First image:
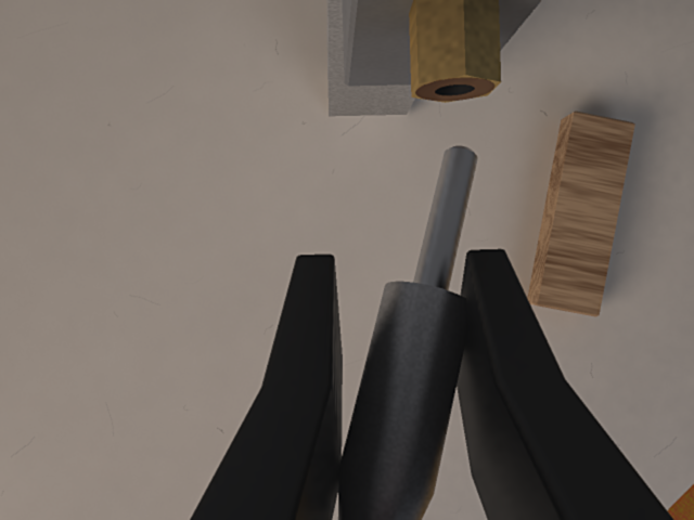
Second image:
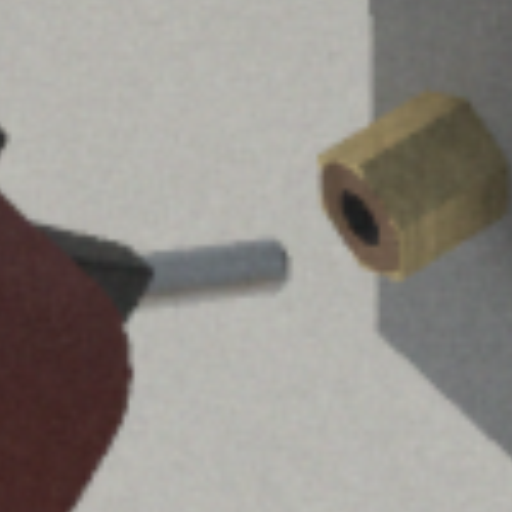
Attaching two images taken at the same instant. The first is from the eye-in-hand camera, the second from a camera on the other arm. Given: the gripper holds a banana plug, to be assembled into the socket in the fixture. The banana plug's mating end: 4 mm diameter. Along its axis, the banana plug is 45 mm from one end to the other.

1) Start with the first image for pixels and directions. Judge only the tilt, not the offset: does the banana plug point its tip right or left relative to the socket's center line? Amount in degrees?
right, 13 deg

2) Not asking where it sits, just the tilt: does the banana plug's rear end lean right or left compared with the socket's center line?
left

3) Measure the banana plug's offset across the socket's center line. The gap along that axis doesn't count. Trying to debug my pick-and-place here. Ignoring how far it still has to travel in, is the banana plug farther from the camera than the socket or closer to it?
Closer

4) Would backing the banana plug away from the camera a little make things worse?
No

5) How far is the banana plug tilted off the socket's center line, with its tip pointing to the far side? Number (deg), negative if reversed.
+18
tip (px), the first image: (461, 151)
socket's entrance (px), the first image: (454, 90)
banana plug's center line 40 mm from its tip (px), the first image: (380, 503)
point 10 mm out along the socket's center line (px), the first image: (457, 173)
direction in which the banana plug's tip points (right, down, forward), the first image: [0.26, -0.93, 0.25]
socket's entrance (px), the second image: (359, 218)
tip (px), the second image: (282, 264)
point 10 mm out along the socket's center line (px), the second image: (252, 284)
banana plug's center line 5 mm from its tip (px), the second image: (217, 272)
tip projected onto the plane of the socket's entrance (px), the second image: (363, 213)
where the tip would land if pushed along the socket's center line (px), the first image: (460, 87)
